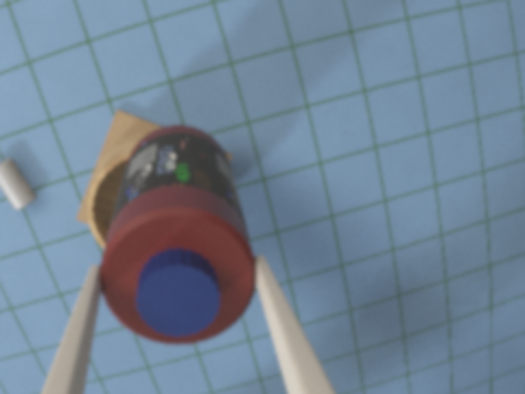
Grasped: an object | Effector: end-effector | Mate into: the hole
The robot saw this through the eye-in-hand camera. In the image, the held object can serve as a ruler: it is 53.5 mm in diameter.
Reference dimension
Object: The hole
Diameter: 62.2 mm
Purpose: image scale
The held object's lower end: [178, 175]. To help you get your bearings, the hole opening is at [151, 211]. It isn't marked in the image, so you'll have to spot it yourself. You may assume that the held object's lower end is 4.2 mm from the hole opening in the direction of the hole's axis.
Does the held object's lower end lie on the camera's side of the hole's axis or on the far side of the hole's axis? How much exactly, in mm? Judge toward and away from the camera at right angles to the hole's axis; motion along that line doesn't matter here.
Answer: Camera's side, 21.0 mm
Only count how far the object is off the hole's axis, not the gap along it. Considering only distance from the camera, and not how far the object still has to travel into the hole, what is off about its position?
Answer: It is too close to the camera
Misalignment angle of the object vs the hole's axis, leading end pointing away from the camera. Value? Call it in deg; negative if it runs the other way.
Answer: -1
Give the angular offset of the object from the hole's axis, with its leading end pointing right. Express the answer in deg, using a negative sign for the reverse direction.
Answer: 2
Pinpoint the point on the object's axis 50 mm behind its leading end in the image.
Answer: [178, 213]
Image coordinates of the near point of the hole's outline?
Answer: [150, 154]
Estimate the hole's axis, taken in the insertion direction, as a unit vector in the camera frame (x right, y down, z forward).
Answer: [-0.03, -0.41, 0.91]
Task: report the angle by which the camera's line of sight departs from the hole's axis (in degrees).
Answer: 21°
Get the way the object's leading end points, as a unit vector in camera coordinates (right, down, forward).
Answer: [0.00, -0.43, 0.90]
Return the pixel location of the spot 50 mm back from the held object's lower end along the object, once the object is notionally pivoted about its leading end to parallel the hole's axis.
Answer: [181, 211]
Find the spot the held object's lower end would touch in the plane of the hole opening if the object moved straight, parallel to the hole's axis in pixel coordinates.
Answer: [178, 172]
